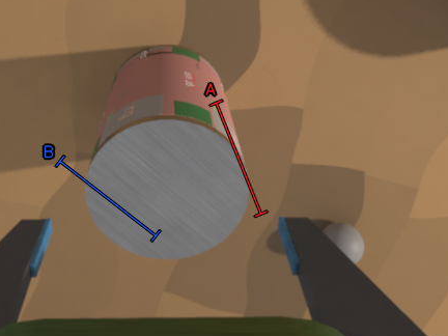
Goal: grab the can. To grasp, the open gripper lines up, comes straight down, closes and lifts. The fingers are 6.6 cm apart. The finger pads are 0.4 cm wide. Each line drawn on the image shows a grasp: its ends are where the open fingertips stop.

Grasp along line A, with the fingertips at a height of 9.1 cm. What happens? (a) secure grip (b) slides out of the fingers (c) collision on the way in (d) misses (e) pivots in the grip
b
